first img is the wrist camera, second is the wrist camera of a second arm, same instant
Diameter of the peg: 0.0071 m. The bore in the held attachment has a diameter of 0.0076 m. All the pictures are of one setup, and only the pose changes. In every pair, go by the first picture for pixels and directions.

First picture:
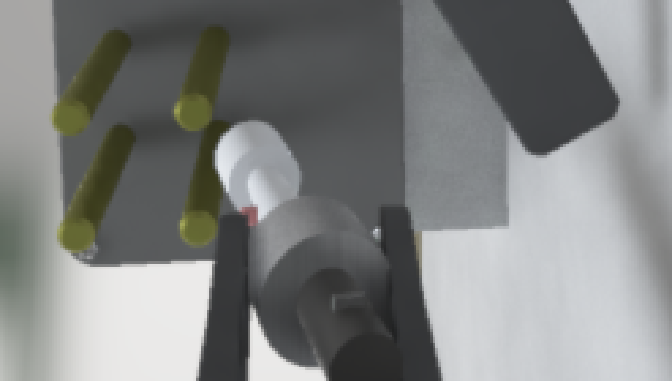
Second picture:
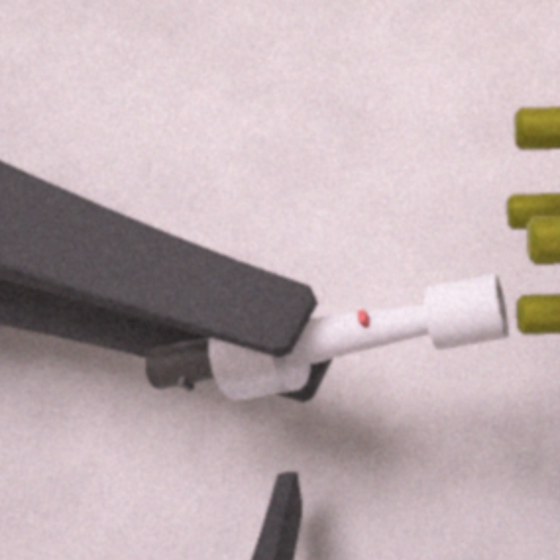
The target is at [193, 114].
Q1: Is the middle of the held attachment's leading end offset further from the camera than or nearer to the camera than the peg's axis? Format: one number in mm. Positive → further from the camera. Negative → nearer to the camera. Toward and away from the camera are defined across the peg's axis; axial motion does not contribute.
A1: 5.1

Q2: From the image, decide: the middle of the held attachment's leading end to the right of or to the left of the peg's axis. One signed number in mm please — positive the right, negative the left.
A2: 11.7

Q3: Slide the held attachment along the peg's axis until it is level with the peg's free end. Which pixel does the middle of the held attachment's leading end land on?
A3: [250, 151]

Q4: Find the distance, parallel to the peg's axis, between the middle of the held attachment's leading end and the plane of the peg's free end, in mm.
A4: 1.6 mm

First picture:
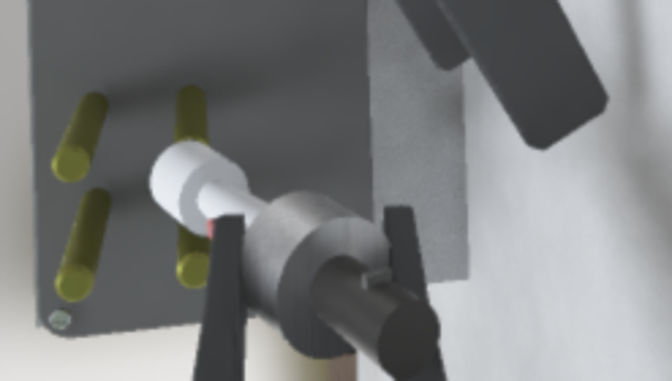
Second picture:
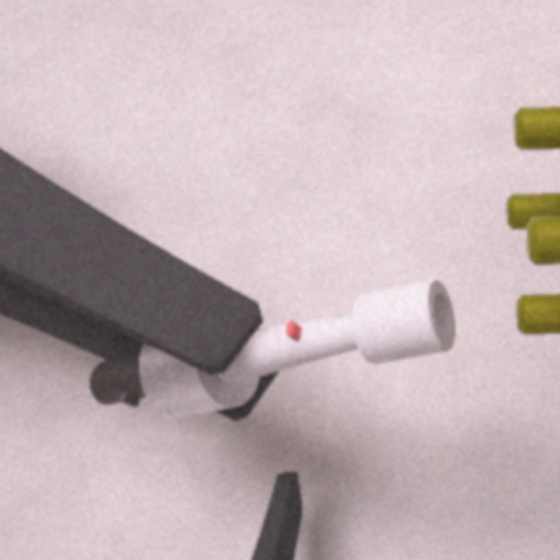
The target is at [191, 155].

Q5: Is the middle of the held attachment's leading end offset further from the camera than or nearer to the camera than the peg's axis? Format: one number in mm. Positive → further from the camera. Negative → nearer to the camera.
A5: 0.0

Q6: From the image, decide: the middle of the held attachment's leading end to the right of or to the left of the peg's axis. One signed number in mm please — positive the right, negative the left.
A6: -1.4

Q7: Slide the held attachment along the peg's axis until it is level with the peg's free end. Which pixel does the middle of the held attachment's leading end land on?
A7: [184, 155]

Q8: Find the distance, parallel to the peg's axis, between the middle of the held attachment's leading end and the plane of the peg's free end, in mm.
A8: 13.0 mm

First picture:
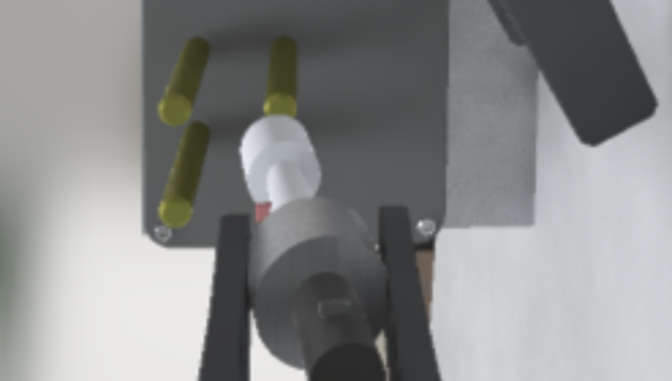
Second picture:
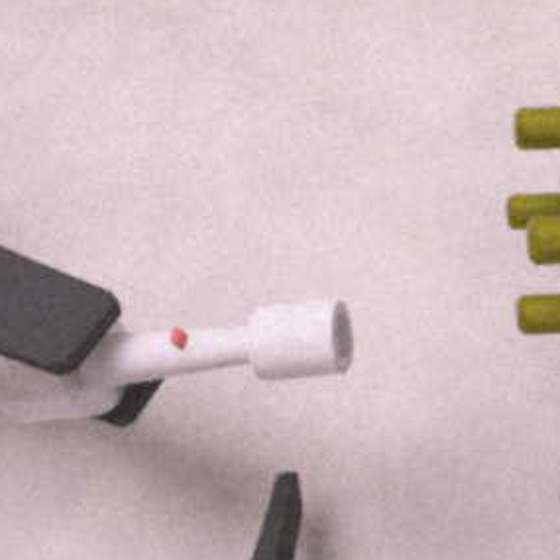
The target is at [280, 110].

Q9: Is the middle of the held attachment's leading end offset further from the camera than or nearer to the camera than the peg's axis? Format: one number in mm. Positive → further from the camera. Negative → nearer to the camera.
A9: -3.0

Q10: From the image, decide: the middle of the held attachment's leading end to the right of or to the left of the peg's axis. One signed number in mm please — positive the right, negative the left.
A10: -0.6

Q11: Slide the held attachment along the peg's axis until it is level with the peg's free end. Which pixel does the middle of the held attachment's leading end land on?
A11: [278, 96]

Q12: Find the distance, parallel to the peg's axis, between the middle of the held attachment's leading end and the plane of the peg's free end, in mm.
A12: 29.9 mm
